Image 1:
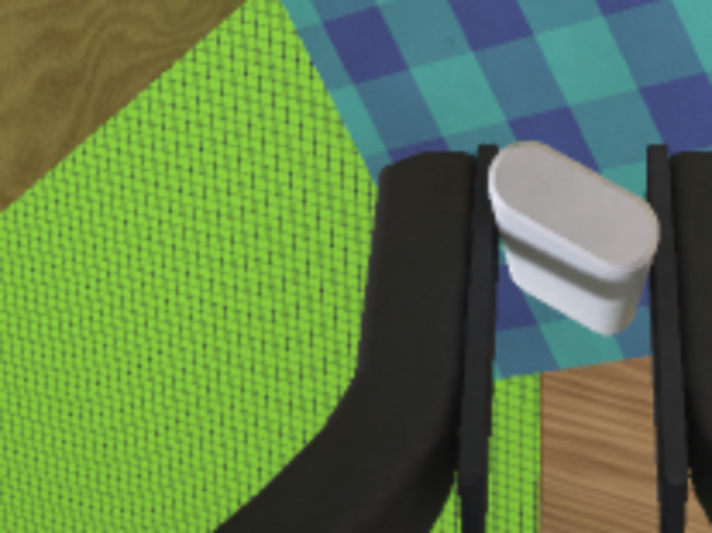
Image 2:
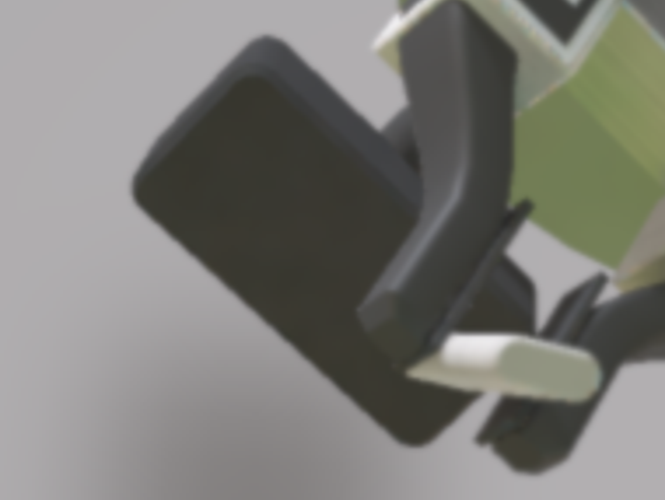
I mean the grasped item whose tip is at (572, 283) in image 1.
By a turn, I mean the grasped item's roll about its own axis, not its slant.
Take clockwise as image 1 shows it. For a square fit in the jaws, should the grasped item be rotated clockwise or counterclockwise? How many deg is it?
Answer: counterclockwise, 28.6°
